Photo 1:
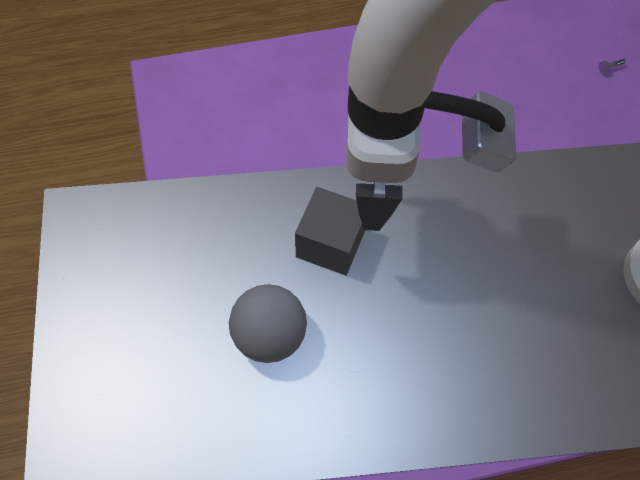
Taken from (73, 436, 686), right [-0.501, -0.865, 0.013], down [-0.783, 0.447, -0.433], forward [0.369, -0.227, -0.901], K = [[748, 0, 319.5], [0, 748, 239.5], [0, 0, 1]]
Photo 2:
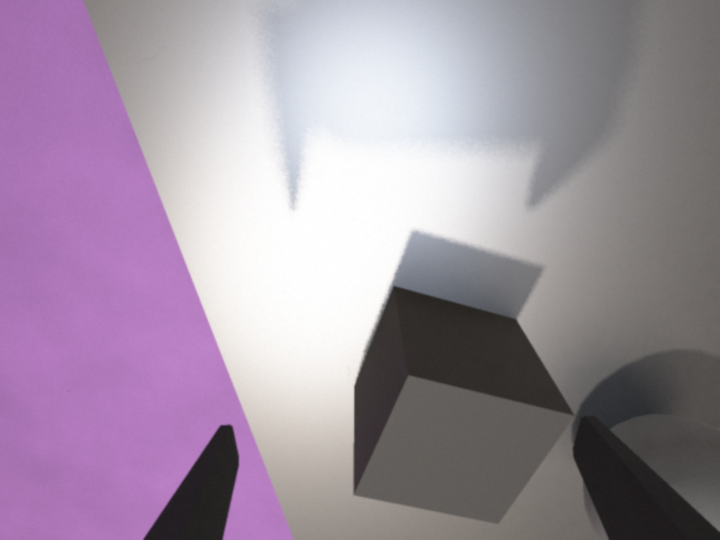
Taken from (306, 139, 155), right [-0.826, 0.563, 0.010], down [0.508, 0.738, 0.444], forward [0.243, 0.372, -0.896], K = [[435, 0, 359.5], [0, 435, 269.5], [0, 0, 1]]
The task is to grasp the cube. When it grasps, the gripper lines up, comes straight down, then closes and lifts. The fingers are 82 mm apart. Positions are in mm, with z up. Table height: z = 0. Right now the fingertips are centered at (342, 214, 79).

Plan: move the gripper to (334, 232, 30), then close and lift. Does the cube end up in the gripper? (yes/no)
yes
